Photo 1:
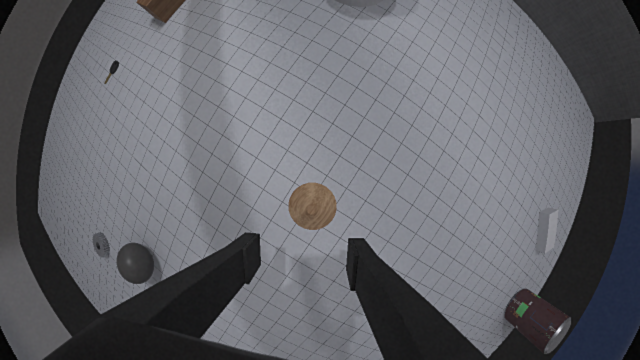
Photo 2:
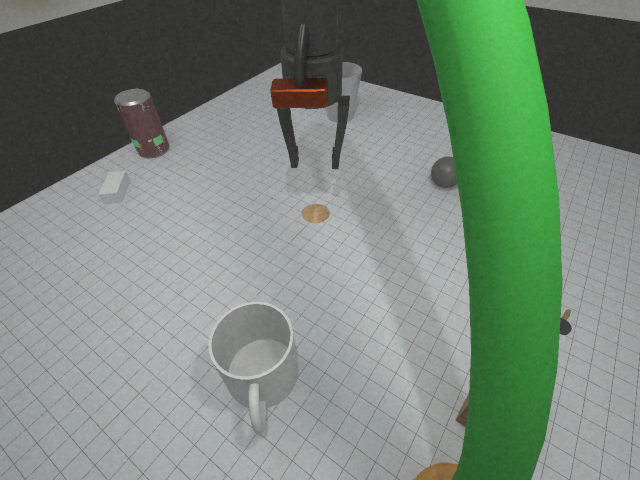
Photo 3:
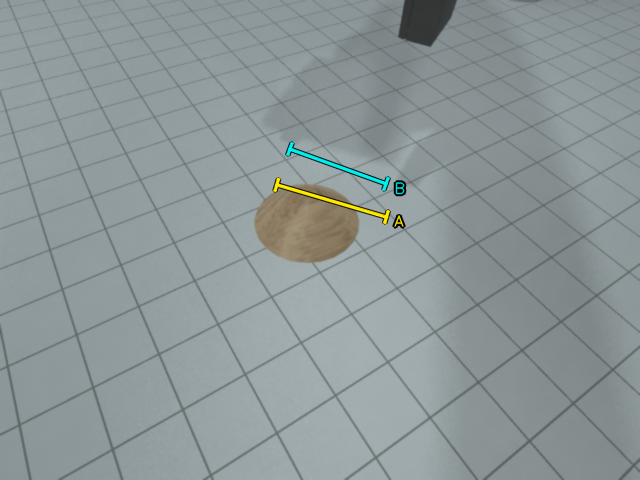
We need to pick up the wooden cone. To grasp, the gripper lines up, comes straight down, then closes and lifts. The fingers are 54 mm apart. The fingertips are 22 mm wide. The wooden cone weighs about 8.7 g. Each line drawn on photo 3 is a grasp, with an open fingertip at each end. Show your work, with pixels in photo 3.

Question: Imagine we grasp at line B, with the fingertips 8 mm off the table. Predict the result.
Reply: Open fingertips: (289, 149) and (386, 183)
Way in: clear.
Between the pads: nothing. They close 6 mm short of it.
Answer: The fingers miss it, and close on air.
